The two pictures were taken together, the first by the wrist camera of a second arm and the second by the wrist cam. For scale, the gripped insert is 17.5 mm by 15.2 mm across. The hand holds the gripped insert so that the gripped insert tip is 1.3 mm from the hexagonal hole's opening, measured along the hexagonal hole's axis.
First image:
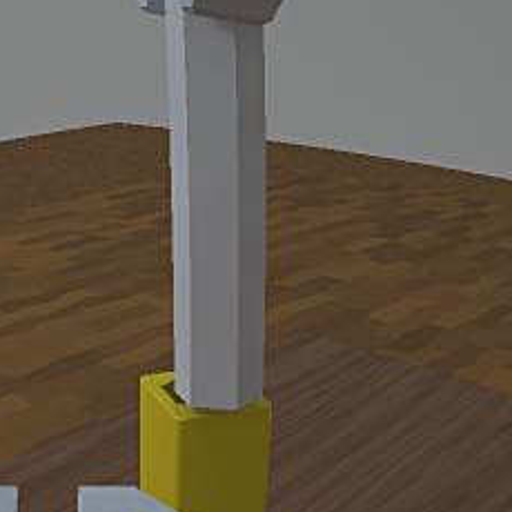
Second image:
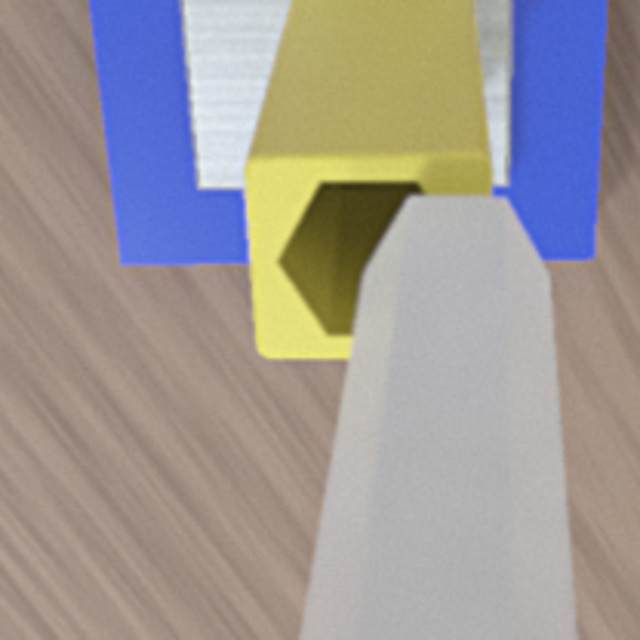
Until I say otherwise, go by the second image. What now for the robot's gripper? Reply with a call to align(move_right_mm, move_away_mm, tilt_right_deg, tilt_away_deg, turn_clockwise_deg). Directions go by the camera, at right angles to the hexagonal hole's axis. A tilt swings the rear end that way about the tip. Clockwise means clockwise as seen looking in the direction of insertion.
align(-8.2, -0.2, 2, 0, -1)
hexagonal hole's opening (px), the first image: [204, 389]
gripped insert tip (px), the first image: [218, 399]
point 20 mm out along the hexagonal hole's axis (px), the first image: [205, 296]
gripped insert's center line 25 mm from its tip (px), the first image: [219, 275]
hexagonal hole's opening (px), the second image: [370, 260]
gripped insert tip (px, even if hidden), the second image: [457, 268]
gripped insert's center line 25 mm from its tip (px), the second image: [451, 385]
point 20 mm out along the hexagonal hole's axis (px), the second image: [364, 349]
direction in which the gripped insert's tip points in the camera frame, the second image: [0.04, -0.54, 0.84]
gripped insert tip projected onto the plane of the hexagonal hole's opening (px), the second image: [456, 263]
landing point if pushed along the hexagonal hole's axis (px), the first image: [218, 405]
